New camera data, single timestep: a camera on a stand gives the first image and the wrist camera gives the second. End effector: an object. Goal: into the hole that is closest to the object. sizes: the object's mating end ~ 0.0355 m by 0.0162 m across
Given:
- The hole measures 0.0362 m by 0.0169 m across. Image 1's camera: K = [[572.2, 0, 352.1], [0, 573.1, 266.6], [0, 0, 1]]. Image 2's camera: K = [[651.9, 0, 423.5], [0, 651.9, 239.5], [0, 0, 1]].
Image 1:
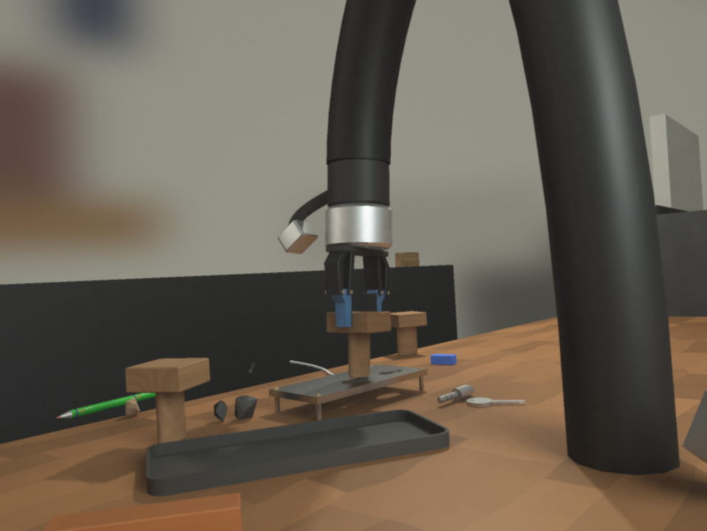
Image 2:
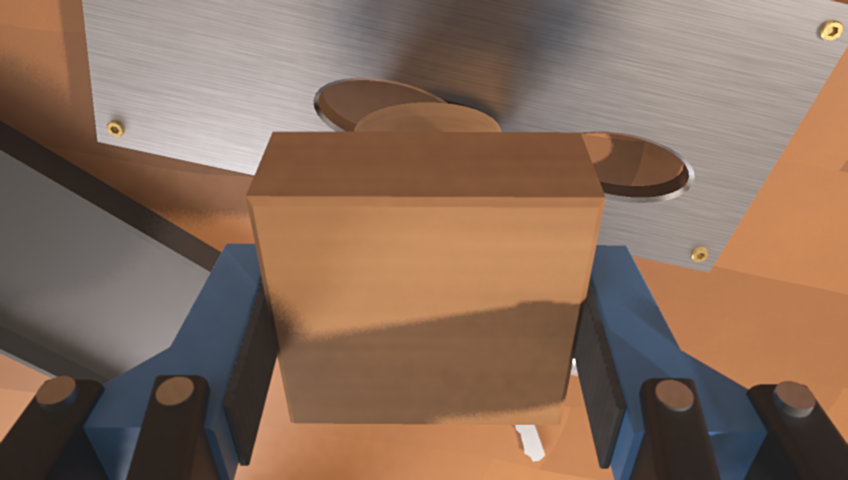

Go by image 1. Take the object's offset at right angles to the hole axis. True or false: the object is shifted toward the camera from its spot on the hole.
False

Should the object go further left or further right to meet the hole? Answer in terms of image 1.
left

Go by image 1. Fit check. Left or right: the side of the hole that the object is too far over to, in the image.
Right

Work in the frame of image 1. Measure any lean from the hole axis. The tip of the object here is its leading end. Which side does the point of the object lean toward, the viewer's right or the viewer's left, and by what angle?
The viewer's left, 3°

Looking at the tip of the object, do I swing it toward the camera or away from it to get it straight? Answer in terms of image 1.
Away
